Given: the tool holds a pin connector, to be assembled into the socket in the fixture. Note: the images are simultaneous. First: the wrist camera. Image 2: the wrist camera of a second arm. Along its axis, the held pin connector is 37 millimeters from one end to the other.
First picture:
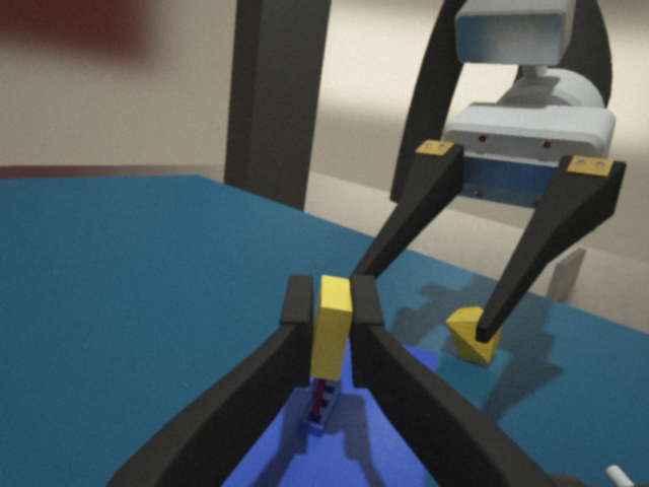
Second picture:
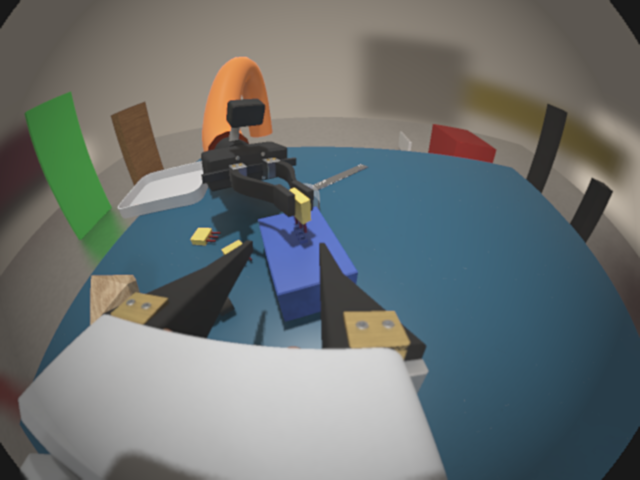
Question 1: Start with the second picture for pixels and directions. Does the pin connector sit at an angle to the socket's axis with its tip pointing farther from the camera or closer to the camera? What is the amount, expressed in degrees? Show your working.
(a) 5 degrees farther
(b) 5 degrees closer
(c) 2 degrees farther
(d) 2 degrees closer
If it were straight, the pin connector would be seen about 52° from end-on
It's seen about 50° from end-on
Its back end leans 52 - 50 = 2° closer to the camera, so its tip points farther from the camera
So: c
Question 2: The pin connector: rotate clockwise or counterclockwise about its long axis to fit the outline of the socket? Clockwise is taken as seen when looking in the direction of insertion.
clockwise
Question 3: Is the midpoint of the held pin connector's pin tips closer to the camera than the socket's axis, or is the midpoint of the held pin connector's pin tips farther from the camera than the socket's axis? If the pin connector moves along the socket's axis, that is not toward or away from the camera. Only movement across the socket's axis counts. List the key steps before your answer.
The second picture: tip at (300, 227), socket at (300, 232)
The first picture: tip at (316, 396), socket at (321, 402)
Let g be the gap along the axis, d the offset away from the second picture's camera, and s the offset to the right in the second picture
s ≈ 1.0 mm
In the second picture it looks 4.7 mm out along the axis: 0.77 g + 0.63 d = 4.7
In the first picture it looks 1.6 mm out along the axis: 0.8 g - 0.55 d + 0.24 s = 1.6
Solving: g = 3.7 mm, d = 2.9 mm
So: farther
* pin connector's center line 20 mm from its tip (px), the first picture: (326, 341)
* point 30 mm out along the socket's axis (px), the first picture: (334, 322)
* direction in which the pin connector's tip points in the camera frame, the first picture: [-0.17, 0.95, 0.27]
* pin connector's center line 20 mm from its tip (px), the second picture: (299, 211)
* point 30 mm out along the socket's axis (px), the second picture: (297, 206)
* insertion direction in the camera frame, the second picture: [0.03, 0.76, 0.65]
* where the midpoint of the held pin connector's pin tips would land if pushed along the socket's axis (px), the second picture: (301, 230)
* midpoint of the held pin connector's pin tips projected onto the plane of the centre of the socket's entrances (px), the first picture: (314, 405)
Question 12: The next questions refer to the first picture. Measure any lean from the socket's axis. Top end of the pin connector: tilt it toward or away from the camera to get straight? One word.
toward
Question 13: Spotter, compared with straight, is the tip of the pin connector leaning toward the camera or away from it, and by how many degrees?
Toward the camera, 2°
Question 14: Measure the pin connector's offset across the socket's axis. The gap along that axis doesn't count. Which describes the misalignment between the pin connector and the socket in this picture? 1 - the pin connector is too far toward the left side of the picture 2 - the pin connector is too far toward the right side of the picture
1
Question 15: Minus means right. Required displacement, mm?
-2.2 mm
